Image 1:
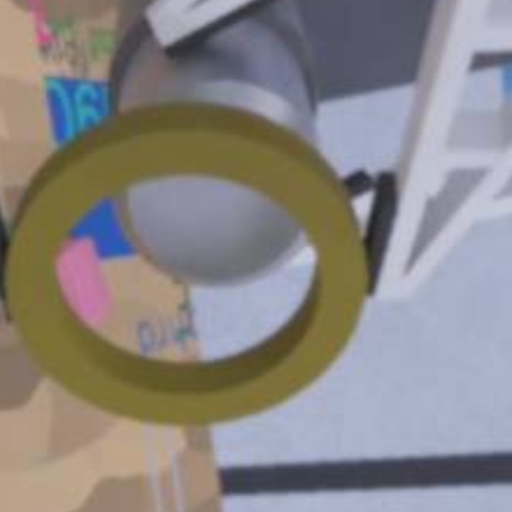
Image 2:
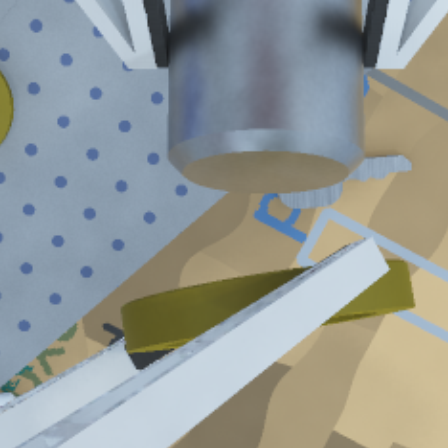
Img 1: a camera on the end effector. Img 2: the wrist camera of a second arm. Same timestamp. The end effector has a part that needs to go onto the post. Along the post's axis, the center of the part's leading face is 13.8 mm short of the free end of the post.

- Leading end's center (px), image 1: [186, 261]
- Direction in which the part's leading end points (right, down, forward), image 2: [-0.16, -0.98, 0.12]
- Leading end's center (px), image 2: [264, 285]
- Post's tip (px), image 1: [219, 196]
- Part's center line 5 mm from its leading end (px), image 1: [186, 289]
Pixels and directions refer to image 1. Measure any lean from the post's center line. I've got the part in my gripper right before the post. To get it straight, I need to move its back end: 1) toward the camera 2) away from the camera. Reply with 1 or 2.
1
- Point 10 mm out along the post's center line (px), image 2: [266, 250]
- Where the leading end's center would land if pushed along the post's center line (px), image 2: [264, 182]
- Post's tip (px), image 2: [266, 174]
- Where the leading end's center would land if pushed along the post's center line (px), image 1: [185, 209]
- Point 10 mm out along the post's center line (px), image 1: [222, 232]
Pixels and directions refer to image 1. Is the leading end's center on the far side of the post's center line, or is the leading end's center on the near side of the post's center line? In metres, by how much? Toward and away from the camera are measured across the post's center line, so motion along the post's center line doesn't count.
Far side, 0.0014 m
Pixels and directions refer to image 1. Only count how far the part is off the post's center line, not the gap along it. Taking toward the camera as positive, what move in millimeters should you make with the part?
1.4 mm
